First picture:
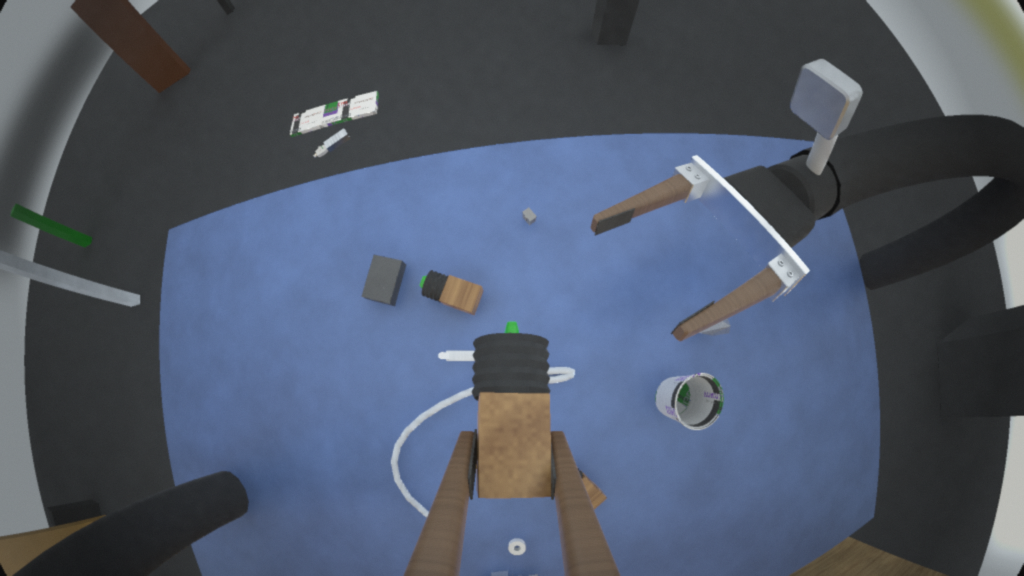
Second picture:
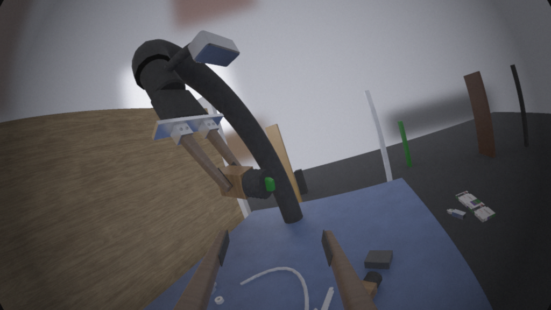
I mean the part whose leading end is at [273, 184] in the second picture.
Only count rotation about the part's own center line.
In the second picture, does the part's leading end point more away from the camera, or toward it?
toward

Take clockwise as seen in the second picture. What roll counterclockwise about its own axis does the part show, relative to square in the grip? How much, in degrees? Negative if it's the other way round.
7

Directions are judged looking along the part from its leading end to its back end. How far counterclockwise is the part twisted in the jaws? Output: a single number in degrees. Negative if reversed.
7
